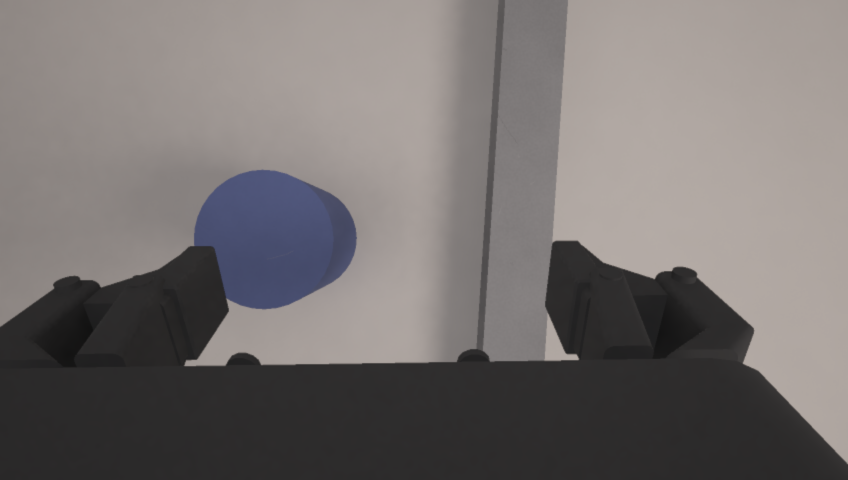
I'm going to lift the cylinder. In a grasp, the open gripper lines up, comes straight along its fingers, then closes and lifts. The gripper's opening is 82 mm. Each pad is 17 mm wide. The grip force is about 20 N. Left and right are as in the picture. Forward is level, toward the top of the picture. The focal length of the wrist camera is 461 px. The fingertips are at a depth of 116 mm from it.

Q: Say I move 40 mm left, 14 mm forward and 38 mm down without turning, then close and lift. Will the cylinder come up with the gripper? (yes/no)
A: yes

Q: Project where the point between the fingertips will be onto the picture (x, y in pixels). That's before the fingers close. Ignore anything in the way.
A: (274, 224)
